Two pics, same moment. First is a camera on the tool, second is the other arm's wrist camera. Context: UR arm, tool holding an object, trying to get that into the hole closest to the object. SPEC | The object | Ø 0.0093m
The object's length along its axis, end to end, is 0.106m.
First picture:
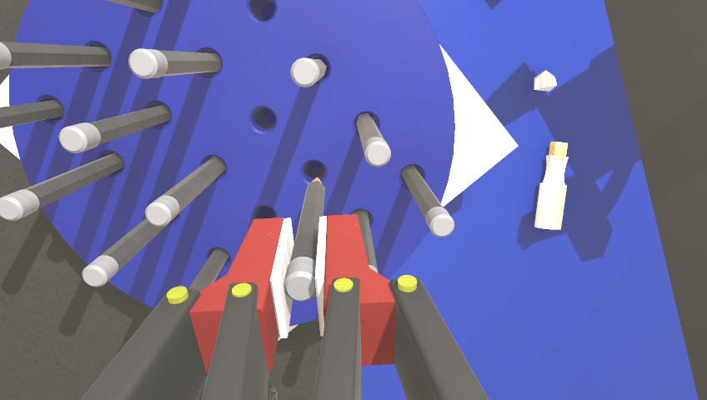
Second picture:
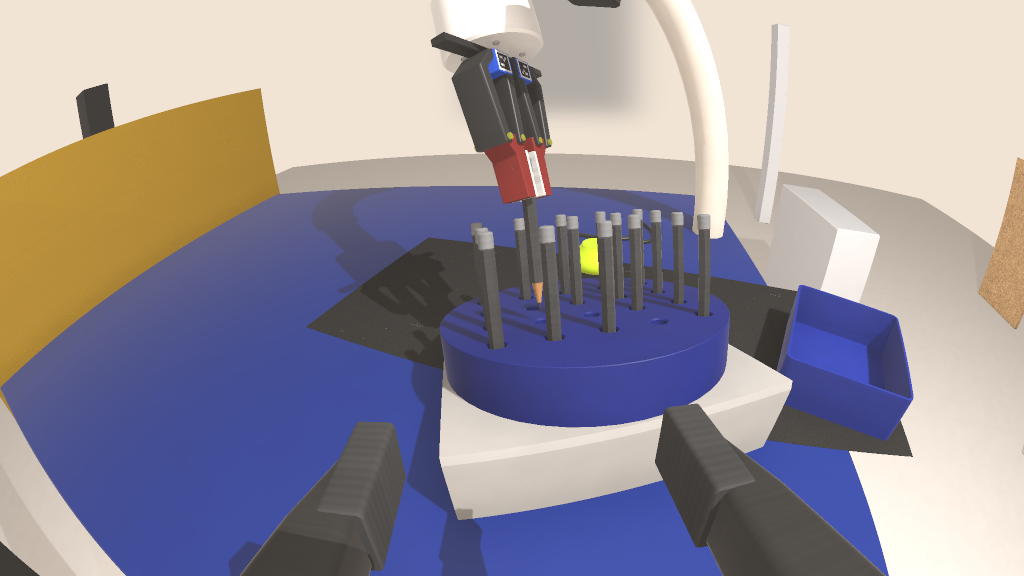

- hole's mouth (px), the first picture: x=313, y=172
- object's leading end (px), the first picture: x=317, y=177
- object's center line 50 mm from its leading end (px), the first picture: x=312, y=213
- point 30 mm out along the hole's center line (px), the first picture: x=309, y=189
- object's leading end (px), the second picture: x=539, y=308
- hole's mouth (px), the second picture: x=542, y=320
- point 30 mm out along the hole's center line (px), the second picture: x=539, y=280
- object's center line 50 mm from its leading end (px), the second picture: x=532, y=239
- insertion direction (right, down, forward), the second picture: [0.09, 0.97, 0.23]
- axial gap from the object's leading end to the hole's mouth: 9.8 mm
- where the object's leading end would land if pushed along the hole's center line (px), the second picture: x=541, y=321
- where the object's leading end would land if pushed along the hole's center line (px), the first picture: x=318, y=172
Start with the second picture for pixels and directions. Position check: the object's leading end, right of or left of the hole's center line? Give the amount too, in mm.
left, 1.3 mm
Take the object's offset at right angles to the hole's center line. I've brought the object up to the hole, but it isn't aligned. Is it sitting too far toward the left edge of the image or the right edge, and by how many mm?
The left edge, 1.3 mm
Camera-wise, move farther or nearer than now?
Farther
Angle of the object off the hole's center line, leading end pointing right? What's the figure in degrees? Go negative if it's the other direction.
1
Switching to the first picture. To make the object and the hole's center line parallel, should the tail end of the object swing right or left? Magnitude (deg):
left, 1°
